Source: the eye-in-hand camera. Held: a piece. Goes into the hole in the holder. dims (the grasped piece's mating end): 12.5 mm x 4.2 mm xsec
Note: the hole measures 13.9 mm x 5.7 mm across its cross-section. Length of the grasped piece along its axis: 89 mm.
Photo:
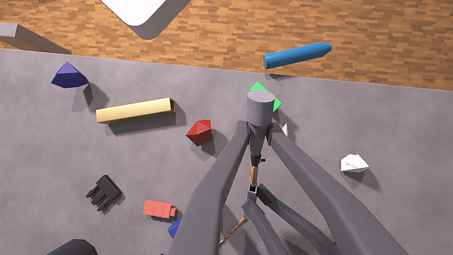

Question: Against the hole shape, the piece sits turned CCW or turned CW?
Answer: CCW
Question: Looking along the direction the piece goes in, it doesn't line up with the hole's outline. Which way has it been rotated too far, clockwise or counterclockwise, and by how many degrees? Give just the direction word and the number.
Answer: counterclockwise 18.1
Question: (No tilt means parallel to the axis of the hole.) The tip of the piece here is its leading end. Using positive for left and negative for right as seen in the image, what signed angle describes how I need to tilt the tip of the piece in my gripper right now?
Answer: 1.6°
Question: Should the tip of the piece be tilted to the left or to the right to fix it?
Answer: The tip should be tilted to the left.
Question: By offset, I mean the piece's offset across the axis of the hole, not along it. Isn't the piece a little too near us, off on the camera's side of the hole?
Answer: Yes
